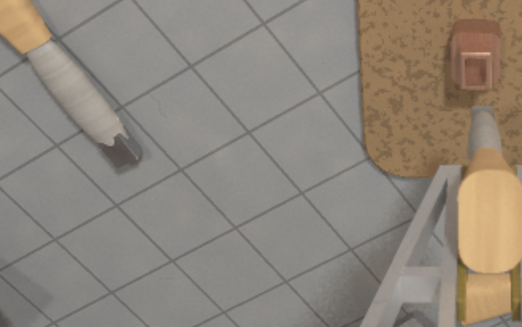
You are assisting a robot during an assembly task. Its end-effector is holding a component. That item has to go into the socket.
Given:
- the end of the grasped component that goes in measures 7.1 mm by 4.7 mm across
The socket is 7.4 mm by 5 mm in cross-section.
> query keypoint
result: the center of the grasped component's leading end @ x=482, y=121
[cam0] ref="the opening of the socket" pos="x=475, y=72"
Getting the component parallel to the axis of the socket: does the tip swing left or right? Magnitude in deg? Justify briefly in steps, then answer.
Tip at x=482, y=121
50 mm back along its center line: x=488, y=191
If it were straight, that would be at x=480, y=277
The difference has a component of 6.2 px right
At about 5.95 px/mm, that's 6.2 / 5.95 = 1.0 mm
Its rear end leans asin(1.0 / 50) = 1° that way, so its tip points left
=> right, 1 degree
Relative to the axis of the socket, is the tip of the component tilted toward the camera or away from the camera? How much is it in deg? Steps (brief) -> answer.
If it were straight, the component would be seen about 32° from end-on
It's seen about 13° from end-on
Its rear end leans 32 - 13 = 19° toward the camera, so its tip points away from the camera
=> away, 19 degrees
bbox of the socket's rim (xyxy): [464, 58, 486, 86]
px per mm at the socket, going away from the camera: 3.7
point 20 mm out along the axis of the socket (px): x=474, y=117
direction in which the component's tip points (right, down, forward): [-0.03, -0.23, 0.97]
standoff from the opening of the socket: 23.7 mm
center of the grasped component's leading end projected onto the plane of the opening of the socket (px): x=482, y=68
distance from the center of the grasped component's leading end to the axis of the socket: 2.0 mm
